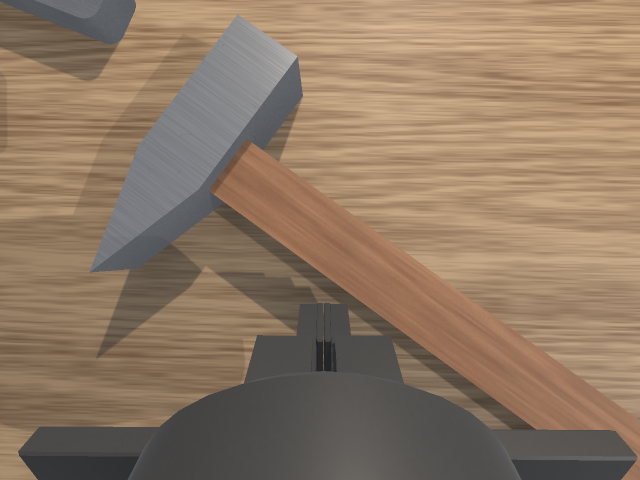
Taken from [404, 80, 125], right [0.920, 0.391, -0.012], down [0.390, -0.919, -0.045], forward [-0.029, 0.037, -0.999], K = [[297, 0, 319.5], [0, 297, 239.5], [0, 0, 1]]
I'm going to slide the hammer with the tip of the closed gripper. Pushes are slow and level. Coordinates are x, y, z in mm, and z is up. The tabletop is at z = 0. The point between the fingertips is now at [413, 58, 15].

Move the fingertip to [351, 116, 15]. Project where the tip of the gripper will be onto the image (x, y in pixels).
[233, 112]

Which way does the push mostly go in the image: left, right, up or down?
up

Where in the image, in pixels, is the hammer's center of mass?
[234, 160]

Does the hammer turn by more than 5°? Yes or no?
Yes
